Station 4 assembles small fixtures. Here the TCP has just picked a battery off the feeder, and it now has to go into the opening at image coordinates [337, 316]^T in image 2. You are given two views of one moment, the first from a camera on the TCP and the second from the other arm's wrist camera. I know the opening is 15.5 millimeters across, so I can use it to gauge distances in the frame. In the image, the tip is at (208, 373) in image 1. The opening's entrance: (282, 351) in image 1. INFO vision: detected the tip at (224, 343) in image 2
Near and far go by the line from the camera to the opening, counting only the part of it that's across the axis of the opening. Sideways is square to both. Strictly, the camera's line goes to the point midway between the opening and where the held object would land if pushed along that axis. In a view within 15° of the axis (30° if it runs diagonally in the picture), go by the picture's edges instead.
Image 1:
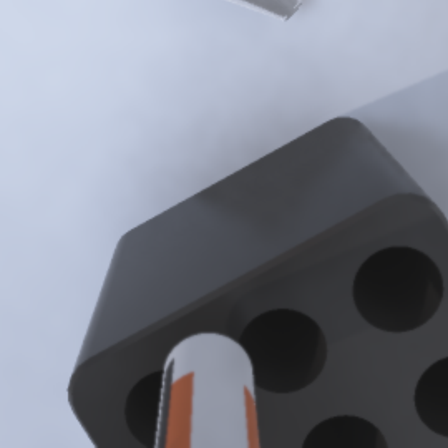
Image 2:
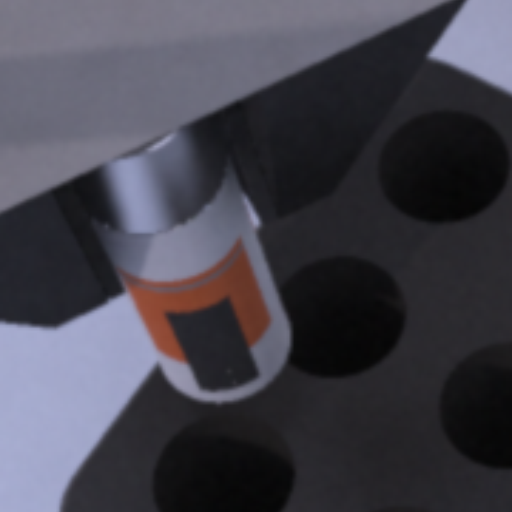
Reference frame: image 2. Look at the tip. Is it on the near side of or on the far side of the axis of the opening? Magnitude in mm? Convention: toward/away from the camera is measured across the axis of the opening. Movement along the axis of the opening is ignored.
Near side, 1.7 mm
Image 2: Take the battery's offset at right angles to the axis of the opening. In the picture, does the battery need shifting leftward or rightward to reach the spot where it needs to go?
It needs shifting rightward.
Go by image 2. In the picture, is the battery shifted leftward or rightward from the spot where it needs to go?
It's shifted leftward.
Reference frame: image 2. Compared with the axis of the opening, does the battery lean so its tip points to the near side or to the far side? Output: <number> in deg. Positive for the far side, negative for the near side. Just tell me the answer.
0
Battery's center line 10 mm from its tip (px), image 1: (207, 417)
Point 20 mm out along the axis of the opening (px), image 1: (297, 438)
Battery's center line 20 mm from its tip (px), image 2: (187, 254)
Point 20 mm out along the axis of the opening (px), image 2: (309, 228)
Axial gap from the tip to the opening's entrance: 6.1 mm
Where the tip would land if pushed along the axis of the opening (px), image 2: (235, 368)
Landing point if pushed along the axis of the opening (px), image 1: (208, 350)
